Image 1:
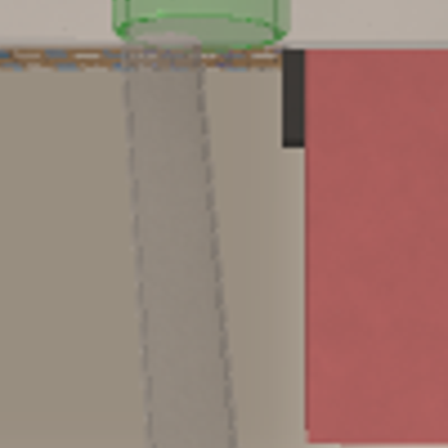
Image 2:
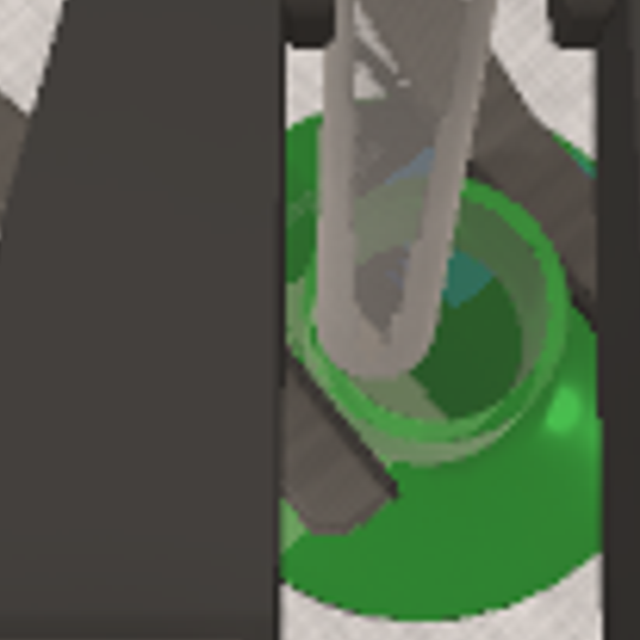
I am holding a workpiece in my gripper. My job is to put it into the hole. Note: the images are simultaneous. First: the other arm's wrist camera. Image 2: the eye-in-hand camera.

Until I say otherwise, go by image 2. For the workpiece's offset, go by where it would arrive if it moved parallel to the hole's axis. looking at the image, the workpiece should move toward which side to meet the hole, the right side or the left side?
the right side

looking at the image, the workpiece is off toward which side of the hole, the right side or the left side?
the left side

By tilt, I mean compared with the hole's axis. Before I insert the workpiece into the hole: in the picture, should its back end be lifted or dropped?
Dropped

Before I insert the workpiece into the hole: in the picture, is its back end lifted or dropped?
Lifted

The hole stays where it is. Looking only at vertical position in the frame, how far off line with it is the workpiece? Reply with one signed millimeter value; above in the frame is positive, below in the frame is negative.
-1.4 mm

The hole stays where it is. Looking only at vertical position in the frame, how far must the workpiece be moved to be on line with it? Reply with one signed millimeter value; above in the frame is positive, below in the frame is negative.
+1.4 mm

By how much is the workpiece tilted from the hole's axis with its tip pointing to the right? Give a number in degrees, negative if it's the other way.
-1

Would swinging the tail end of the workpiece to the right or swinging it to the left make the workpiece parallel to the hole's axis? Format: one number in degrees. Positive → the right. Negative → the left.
-1
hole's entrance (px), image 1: x=200, y=34
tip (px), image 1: x=160, y=45
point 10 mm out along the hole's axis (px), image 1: x=198, y=115
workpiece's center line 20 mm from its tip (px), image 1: x=173, y=211
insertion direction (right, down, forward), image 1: [0.01, -0.97, 0.26]
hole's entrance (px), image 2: x=435, y=306
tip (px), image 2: x=375, y=320
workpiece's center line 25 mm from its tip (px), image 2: x=385, y=227
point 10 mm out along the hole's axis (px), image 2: x=441, y=291
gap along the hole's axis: 2.0 mm
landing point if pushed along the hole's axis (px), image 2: x=374, y=322
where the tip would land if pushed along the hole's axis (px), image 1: x=160, y=30
